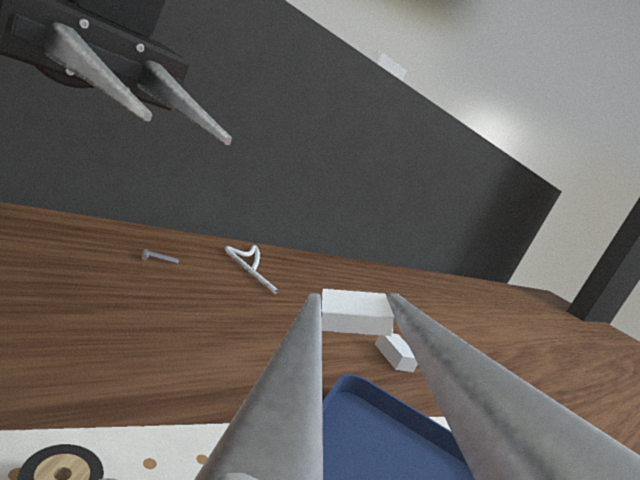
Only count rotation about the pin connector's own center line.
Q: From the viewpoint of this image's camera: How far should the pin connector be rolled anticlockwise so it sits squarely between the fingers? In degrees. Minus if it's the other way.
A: 4

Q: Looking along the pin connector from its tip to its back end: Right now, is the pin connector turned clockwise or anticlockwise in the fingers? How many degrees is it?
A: anticlockwise, 4 deg

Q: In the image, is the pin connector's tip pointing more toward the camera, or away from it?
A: away

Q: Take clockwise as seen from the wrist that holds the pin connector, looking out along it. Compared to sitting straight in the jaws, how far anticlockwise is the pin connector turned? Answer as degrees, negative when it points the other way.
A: -4

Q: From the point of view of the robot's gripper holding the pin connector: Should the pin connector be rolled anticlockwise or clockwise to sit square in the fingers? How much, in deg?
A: anticlockwise, 4 deg
